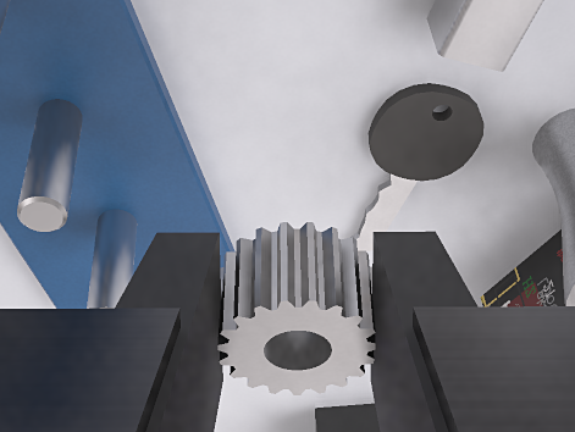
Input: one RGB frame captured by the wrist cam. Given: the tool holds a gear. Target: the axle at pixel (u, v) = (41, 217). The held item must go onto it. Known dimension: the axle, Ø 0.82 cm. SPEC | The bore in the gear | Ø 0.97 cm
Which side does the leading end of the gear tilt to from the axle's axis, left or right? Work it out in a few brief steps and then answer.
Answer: Leading end at [296, 273]
10 mm back along its center line: [297, 326]
If it were straight, that would be at [301, 324]
The difference has a component of 3.2 px left
At about 6.82 px/mm, that's 3.2 / 6.82 = 0.5 mm
Its rear end leans asin(0.5 / 10) = 3° that way, so its leading end points right
Final answer: right
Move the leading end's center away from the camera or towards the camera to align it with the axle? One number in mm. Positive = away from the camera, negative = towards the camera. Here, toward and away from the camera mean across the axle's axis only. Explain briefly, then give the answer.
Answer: Leading end at [296, 273], axle at [41, 217]
Gap along the axis ≈ 18.6 mm
Pushed straight on, it lands at [288, 191]
Its miss has a component of 38.4 px towards the camera
Scale that way ≈ 4.39 px/mm
Offset = 38.4 / 4.39 = 8.7 mm
Final answer: 8.7
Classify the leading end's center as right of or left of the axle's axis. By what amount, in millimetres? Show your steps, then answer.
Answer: Leading end at [296, 273], axle at [41, 217]
Gap along the axis ≈ 18.6 mm
Pushed straight on, it lands at [288, 191]
Its miss has a component of 245.6 px right
Scale that way ≈ 6.07 px/mm
Offset = 245.6 / 6.07 = 40.5 mm
Final answer: right, 40.5 mm
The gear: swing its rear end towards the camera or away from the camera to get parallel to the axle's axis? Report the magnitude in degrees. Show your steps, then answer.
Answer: If it were straight, the gear would be seen about 47° from end-on
It's seen about 50° from end-on
Its rear end leans 50 - 47 = 3° away from the camera, so its leading end points towards the camera
Final answer: towards, 3°
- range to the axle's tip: 16.0 cm
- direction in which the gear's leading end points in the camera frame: [-0.02, -0.73, 0.68]
